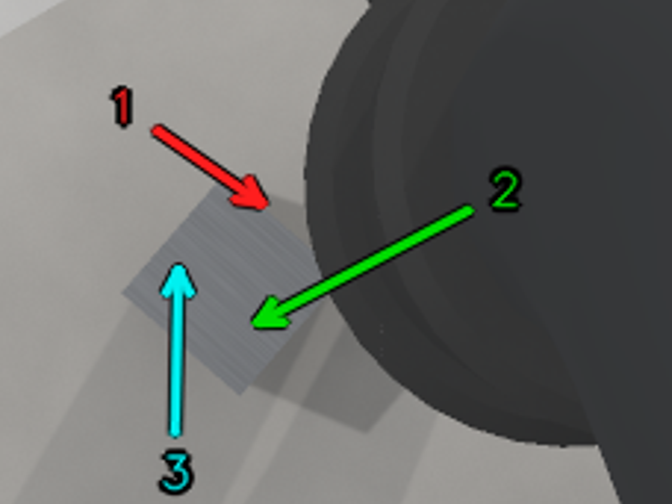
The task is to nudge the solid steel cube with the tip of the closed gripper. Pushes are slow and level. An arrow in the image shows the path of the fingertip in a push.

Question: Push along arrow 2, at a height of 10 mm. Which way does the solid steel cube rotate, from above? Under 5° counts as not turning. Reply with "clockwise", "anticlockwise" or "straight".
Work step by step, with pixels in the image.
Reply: The push goes from (468, 210) to (257, 322).
In the image, it goes mostly left.
The center of mass is at (235, 283).
The push's line passes below the center of mass.
Pushing left, below the center of mass, turns it clockwise.
Answer: clockwise
